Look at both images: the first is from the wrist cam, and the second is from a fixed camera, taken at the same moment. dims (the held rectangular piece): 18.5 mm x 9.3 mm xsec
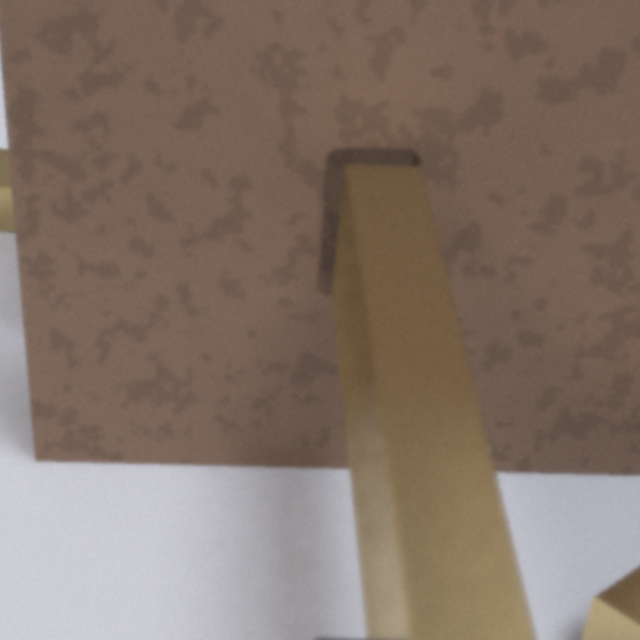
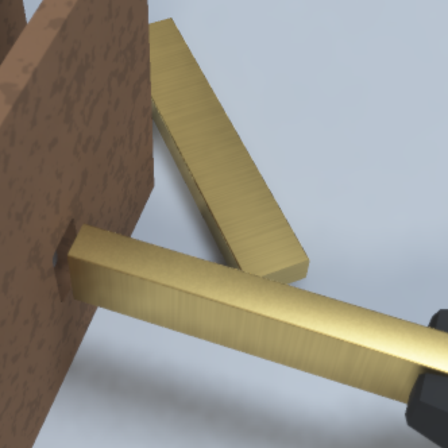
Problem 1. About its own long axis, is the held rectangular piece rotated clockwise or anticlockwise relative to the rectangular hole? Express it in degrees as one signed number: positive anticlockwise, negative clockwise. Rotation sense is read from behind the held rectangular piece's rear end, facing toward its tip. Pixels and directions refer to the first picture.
-1
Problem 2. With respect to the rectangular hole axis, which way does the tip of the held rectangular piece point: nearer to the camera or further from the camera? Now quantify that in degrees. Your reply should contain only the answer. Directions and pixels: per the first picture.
0 deg
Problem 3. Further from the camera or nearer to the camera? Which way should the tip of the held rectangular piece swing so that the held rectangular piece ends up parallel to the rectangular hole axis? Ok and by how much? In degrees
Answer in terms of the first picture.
0 deg
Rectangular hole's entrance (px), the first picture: (367, 227)
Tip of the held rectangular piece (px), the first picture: (375, 234)
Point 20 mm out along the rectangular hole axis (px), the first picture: (379, 305)
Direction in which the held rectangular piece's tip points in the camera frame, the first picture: [0.05, -0.61, 0.79]
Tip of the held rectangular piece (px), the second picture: (78, 262)
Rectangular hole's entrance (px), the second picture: (67, 262)
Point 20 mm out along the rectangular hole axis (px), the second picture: (150, 287)
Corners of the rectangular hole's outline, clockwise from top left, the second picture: (73, 217), (81, 266), (62, 304), (52, 257)
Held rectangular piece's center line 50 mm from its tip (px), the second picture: (291, 327)
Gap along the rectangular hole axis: 2 mm
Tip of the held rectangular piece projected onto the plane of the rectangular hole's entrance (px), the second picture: (68, 259)
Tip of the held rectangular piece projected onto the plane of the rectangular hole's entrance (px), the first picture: (373, 225)
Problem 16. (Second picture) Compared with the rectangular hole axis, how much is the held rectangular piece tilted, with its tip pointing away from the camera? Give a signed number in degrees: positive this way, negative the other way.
-1
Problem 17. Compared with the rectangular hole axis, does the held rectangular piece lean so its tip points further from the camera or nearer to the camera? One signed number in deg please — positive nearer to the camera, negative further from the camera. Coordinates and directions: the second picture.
1
